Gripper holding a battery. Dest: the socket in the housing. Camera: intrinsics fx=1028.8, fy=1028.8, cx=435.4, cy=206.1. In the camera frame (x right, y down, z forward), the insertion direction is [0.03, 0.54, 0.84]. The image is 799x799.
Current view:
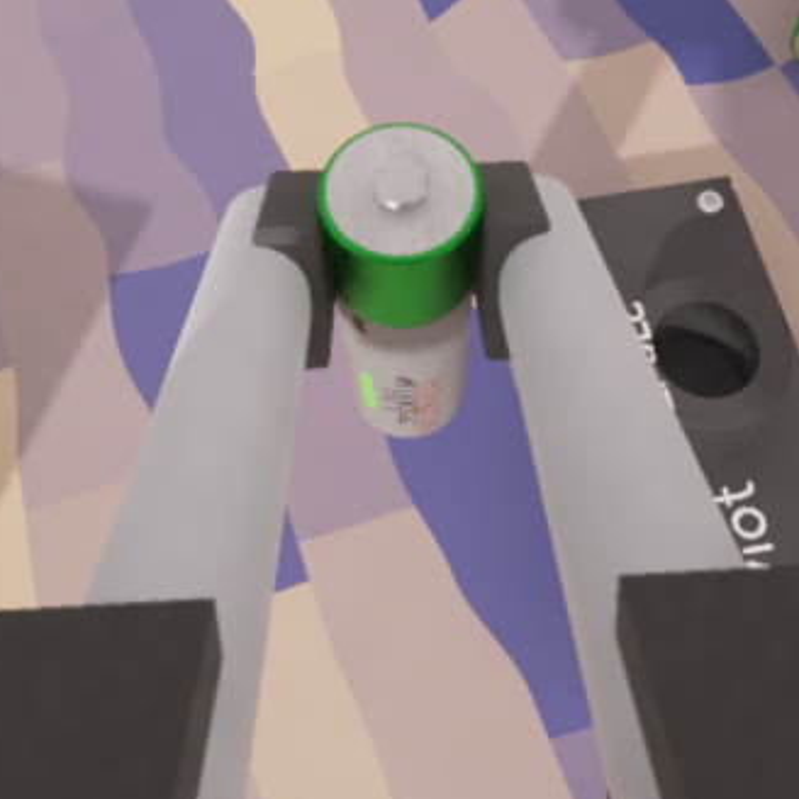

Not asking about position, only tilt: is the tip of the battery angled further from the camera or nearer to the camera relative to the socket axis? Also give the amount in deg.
further, 3°
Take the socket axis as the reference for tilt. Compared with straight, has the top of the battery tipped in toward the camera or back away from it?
It has tipped 3 degrees in toward the camera.
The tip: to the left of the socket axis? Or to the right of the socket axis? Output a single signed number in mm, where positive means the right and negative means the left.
-38
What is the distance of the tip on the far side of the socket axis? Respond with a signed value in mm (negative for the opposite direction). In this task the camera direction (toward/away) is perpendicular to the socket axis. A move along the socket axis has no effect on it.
-20
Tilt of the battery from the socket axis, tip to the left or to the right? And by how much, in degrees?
left, 3°
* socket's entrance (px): [705, 348]
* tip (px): [408, 384]
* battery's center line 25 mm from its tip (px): [405, 305]
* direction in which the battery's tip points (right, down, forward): [-0.01, 0.49, 0.87]
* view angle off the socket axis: 28°
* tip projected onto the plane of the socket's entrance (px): [413, 421]
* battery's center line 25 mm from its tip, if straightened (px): [397, 292]
